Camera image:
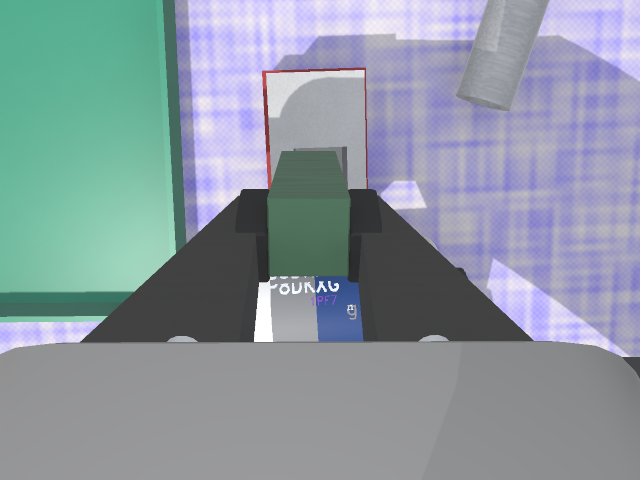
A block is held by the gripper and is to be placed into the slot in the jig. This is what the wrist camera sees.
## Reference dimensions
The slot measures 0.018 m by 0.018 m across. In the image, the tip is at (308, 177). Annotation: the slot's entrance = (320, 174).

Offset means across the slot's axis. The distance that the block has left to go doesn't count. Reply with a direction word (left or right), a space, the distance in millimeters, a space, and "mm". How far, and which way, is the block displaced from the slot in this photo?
left 4 mm

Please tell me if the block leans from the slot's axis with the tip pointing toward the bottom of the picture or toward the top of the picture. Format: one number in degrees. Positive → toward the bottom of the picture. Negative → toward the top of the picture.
-6

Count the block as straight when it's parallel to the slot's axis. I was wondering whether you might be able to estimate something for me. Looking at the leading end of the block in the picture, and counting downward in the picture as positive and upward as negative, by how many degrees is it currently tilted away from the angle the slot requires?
-6°

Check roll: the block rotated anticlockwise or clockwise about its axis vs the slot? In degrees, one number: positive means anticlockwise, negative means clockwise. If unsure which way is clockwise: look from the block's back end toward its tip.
-2

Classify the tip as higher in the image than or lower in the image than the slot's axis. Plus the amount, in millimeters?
0 mm
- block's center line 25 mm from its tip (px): (308, 194)
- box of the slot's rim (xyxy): [293, 146, 348, 201]
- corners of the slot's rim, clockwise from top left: (293, 148), (346, 146), (348, 199), (295, 201)
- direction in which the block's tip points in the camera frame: [-0.02, -0.29, 0.96]
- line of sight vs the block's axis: 11°
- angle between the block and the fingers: 20°
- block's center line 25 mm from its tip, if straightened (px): (308, 185)
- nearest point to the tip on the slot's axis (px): (321, 177)
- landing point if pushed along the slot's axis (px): (308, 174)
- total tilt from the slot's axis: 6°
